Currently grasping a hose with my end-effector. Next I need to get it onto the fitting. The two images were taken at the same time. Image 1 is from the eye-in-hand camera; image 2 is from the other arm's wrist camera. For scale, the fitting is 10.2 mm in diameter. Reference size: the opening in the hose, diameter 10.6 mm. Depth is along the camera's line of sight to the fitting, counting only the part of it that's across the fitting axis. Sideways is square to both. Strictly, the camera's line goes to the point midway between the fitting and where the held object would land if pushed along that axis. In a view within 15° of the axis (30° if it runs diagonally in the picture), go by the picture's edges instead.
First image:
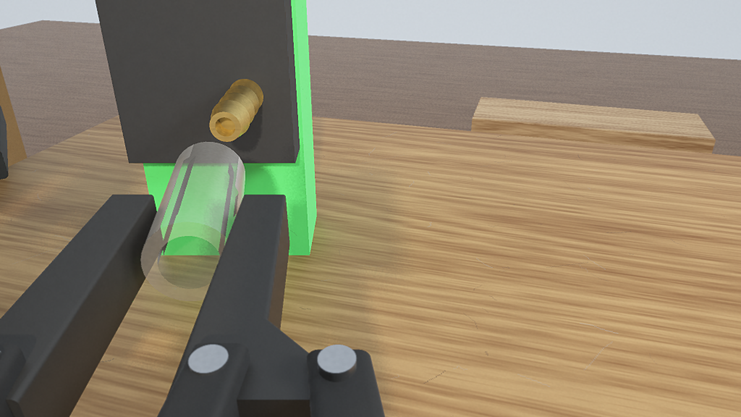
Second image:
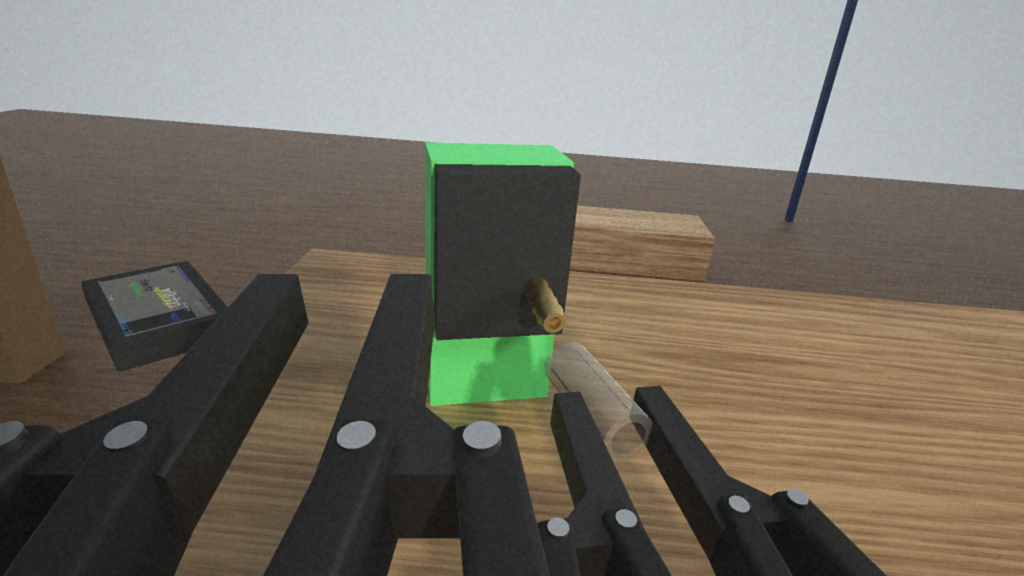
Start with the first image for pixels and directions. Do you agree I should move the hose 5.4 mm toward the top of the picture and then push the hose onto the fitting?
No. Tilt the hose's rear end 9 deg to the left, pivoting on its leading end. Then make that move, and slide it straight on.
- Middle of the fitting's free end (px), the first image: (225, 127)
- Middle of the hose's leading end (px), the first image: (210, 173)
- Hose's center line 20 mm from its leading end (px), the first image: (201, 212)
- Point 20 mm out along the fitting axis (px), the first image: (205, 157)
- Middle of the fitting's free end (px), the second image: (554, 323)
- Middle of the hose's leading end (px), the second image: (565, 362)
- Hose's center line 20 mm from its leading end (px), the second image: (594, 397)
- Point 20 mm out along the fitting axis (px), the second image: (571, 353)
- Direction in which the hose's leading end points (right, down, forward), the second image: [-0.35, -0.41, 0.84]
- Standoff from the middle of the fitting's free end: 16.9 mm
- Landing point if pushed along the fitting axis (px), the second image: (552, 336)
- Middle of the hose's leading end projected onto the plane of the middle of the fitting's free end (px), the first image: (226, 147)

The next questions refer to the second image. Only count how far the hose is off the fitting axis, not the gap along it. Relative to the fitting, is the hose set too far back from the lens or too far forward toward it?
Too far back from the lens, 4.6 mm.

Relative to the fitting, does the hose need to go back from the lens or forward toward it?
Forward toward the lens, 4.6 mm.
